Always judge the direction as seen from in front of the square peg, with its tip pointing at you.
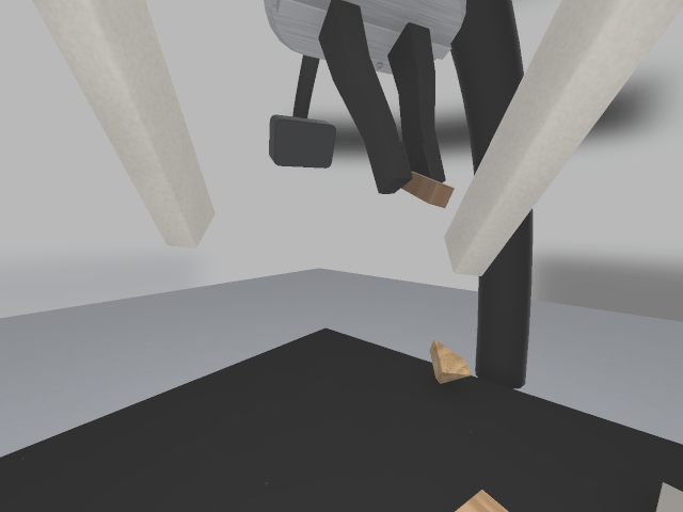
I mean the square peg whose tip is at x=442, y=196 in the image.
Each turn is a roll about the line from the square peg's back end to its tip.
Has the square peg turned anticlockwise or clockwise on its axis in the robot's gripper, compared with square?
clockwise
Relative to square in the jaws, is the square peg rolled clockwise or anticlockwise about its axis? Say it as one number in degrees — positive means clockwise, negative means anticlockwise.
11.2
